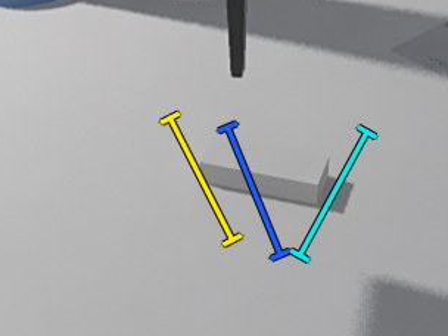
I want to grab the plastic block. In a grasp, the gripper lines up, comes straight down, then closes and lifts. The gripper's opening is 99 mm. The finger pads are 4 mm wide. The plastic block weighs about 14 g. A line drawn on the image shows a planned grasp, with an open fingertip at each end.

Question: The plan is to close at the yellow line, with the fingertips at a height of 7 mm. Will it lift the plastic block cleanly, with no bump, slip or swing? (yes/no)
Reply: no
